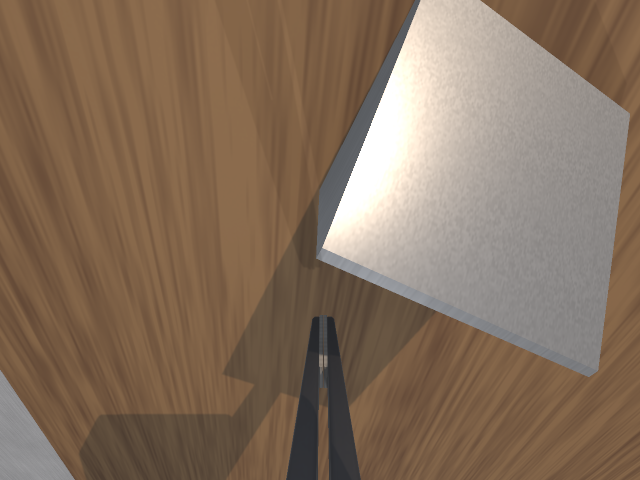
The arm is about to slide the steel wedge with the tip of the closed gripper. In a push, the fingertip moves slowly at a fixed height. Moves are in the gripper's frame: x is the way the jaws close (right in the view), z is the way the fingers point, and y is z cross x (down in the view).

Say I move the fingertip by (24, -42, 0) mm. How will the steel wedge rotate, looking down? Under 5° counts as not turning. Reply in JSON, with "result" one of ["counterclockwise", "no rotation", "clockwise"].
{"result": "clockwise"}

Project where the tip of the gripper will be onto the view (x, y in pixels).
(418, 204)

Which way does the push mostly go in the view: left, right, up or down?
up

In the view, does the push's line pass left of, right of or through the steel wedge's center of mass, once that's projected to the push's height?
Left of it

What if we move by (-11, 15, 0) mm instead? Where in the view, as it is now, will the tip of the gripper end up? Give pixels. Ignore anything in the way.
(292, 354)

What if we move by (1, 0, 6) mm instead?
(325, 312)
